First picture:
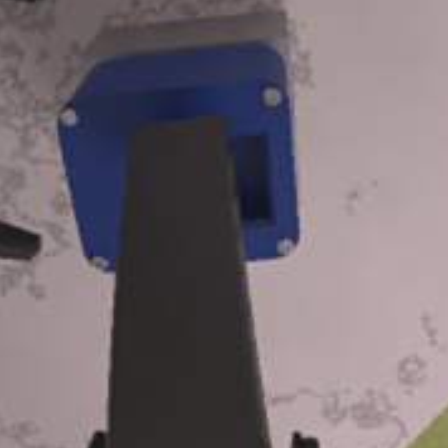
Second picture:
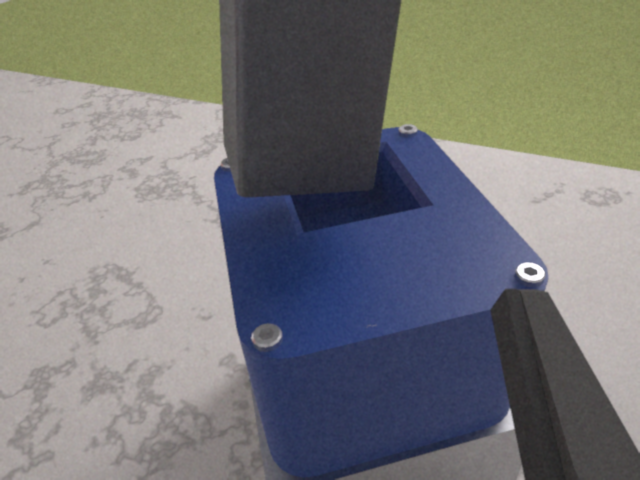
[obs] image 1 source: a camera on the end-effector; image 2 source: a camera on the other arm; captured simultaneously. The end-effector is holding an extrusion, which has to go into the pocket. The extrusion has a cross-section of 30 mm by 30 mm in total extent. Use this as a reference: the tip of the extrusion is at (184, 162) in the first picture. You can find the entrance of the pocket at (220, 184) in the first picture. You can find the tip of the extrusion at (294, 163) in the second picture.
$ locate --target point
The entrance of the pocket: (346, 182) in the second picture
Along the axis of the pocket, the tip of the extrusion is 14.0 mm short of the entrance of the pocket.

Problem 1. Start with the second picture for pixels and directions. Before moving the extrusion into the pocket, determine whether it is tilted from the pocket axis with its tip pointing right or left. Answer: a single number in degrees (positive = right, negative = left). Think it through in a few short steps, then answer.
Tip at (294, 163)
30 mm back along its center line: (301, 27)
If it were straight, that would be at (278, 31)
The difference has a component of 23.0 px right
At about 5.02 px/mm, that's 23.0 / 5.02 = 4.6 mm
Its back end leans asin(4.6 / 30) = 9° that way, so its tip points left
Final answer: -9
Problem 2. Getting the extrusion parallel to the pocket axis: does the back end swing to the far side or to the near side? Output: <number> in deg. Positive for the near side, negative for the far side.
6
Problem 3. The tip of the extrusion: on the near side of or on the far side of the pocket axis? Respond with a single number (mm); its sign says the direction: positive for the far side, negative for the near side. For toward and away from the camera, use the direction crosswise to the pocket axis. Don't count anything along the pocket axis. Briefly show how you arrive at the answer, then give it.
The second picture: tip at (294, 163), pocket at (346, 182)
The first picture: tip at (184, 162), pocket at (220, 184)
Let g be the gap along the axis, d the offset away from the second picture's camera, and s the offset to the right in the second picture
s ≈ -12.7 mm
In the second picture it looks 5.0 mm out along the axis: 0.84 g + 0.54 d + 0.03 s = 5.0
In the first picture it looks -11.9 mm across the axis (right is positive): 1.0 d + 0.02 s = -11.9
Solving: g = 13.9 mm, d = -11.6 mm
Final answer: -11.6
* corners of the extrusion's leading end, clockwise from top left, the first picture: (128, 127), (225, 113), (238, 194), (147, 208)
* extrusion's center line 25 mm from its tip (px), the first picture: (185, 209)
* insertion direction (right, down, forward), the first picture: [-0.18, -0.44, 0.88]
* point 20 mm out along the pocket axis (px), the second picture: (343, 113)
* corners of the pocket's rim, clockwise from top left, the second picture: (280, 165), (382, 145), (423, 202), (303, 227)
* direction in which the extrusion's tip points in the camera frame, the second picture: [-0.08, 0.83, 0.55]
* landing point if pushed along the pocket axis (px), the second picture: (300, 211)
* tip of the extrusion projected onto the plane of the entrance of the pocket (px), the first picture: (188, 145)
